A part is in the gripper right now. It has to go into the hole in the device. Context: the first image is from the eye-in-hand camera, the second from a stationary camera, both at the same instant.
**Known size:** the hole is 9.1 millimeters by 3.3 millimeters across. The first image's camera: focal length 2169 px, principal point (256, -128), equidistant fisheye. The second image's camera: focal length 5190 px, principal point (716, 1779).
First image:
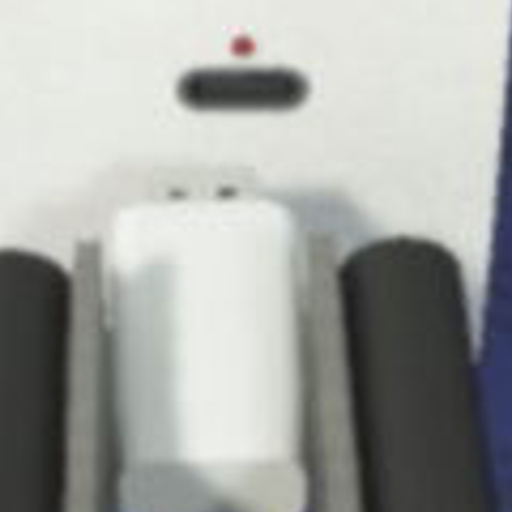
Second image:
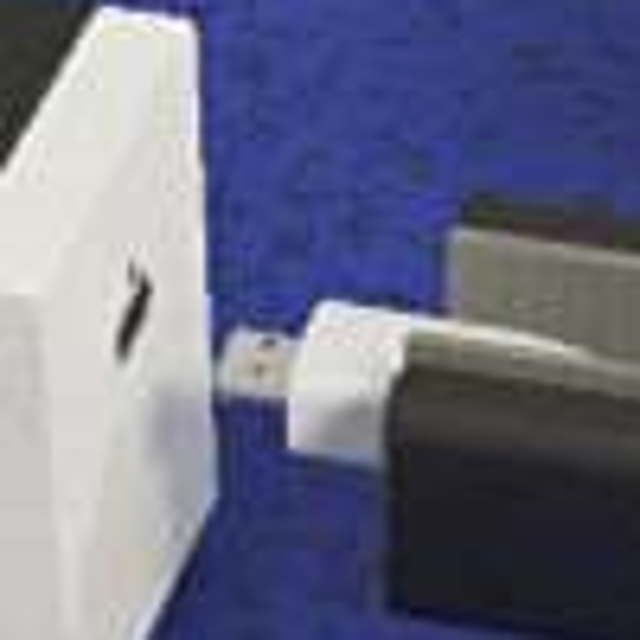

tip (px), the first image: (201, 174)
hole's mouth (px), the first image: (242, 89)
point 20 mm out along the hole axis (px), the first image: (244, 268)
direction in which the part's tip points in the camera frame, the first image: [-0.04, -0.58, 0.82]
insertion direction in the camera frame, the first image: [-0.01, -0.56, 0.83]
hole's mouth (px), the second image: (133, 317)
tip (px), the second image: (224, 363)
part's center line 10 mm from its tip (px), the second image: (339, 381)
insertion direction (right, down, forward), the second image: [-0.98, -0.18, 0.12]
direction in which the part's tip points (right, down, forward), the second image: [-0.98, -0.18, 0.08]
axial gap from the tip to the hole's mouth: 9 mm
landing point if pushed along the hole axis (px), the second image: (123, 347)
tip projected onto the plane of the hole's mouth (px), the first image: (202, 98)

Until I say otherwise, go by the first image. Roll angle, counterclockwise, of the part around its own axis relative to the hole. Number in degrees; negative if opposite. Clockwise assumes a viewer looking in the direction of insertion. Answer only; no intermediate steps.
0.5

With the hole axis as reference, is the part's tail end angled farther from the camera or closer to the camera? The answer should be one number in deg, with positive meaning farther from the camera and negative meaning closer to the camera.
1.5

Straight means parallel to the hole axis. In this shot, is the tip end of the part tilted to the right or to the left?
It's tilted to the left.

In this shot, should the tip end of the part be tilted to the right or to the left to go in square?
It should be tilted to the right.

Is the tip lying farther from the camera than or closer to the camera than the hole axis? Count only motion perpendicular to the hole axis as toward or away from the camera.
farther

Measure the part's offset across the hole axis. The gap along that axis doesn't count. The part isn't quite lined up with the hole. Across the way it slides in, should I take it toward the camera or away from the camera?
toward

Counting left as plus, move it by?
-3 mm
